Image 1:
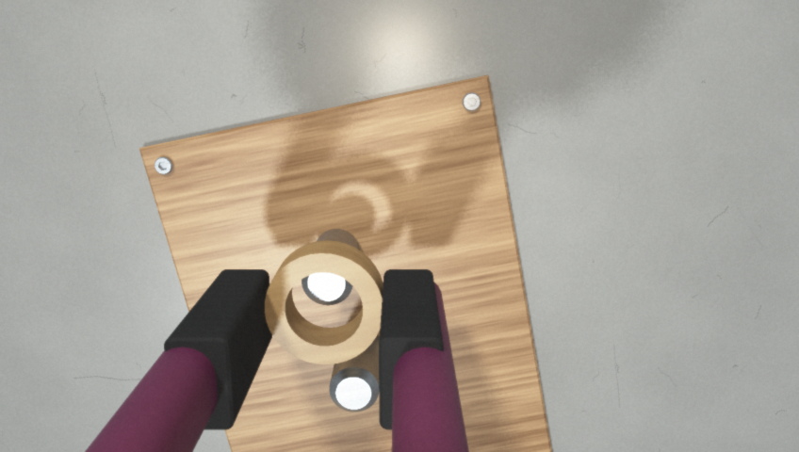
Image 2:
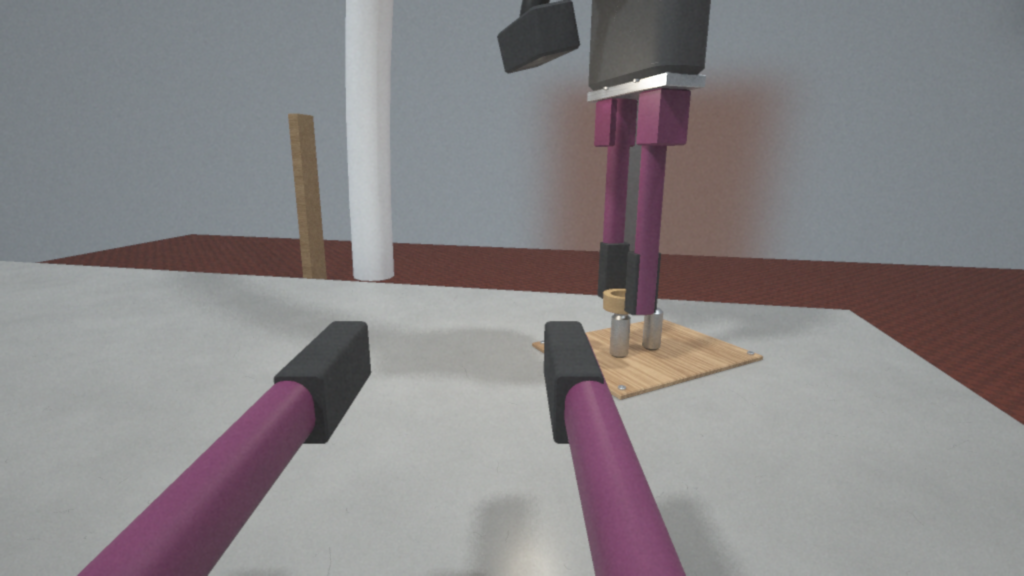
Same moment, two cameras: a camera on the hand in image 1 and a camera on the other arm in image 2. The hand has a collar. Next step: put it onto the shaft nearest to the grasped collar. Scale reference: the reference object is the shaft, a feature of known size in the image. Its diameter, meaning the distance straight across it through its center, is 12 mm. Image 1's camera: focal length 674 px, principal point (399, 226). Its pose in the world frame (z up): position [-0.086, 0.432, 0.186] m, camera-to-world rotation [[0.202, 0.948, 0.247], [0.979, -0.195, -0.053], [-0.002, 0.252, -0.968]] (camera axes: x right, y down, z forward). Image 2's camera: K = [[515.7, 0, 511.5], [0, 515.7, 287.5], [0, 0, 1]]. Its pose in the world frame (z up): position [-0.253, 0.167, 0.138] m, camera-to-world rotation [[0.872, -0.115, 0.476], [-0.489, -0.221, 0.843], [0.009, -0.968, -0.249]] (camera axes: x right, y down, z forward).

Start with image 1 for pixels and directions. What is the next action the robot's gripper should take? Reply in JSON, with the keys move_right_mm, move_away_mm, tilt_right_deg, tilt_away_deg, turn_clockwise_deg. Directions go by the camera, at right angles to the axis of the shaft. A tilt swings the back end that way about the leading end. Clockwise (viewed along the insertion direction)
{"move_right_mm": -1.1, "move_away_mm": -0.9, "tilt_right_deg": 0, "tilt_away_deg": 0, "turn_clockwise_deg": 0}
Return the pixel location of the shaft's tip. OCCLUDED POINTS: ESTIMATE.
(326, 283)
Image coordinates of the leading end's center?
(328, 293)
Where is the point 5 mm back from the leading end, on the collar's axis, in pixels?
(326, 301)
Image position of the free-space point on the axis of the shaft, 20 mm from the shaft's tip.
(315, 317)
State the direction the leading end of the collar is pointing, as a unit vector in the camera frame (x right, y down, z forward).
[0.00, -0.25, 0.97]
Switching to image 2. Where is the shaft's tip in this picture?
(621, 314)
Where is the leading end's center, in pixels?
(622, 308)
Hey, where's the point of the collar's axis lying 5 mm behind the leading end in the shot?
(623, 301)
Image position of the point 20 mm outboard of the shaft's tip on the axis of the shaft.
(623, 283)
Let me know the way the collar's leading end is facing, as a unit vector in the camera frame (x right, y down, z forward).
[-0.01, 0.97, 0.25]
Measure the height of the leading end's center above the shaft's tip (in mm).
3.4
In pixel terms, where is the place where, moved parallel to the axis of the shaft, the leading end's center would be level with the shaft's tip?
(622, 313)
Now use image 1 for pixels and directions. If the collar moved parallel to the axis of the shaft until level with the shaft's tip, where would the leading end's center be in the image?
(330, 288)
